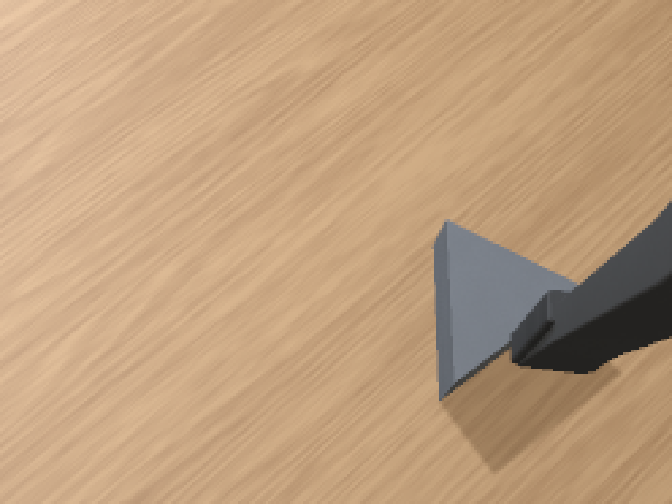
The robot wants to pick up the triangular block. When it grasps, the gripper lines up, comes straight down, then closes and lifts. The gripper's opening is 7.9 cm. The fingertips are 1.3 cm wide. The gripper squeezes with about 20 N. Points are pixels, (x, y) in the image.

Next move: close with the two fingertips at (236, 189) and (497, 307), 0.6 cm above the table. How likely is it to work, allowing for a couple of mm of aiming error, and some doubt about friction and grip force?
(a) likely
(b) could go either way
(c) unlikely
c
